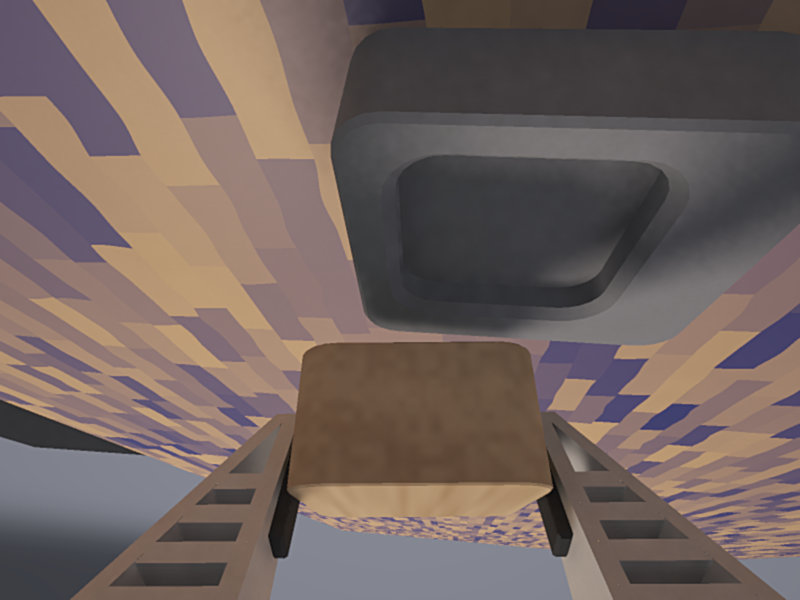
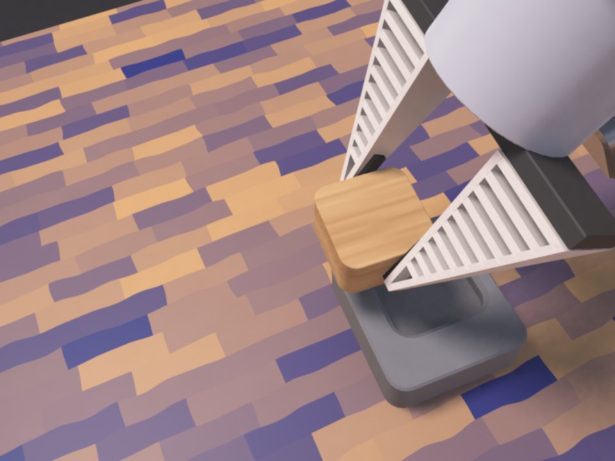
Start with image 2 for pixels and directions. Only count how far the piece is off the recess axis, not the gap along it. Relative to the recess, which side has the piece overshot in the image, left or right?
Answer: Left
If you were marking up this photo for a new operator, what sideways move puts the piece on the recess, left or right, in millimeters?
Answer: Right, 23.5 mm
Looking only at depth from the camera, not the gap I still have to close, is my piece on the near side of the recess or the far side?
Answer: It's on the far side.
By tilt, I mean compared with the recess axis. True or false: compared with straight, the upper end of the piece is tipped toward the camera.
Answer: True
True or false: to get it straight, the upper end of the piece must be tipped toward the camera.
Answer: False
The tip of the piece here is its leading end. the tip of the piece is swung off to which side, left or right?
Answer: left
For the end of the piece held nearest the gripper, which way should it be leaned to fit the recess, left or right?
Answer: left
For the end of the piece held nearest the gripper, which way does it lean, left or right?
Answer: right
